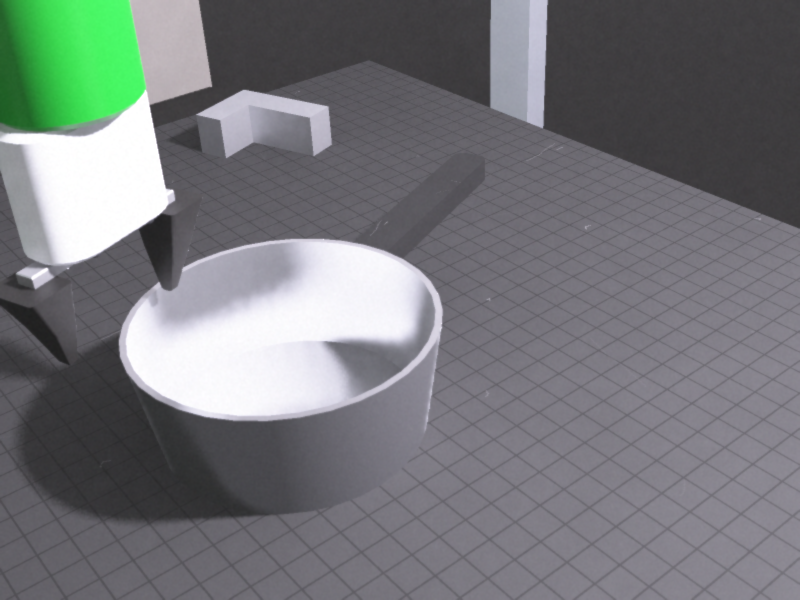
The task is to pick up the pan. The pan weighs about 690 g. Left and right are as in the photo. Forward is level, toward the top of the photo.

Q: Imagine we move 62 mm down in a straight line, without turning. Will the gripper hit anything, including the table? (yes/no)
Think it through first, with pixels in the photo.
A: Path of the gripper's tip: [122, 322] to [145, 421]
Height above the table: 70 mm to 8 mm
After 35 mm, a finger hits the pan at [154, 292].
Answer: yes
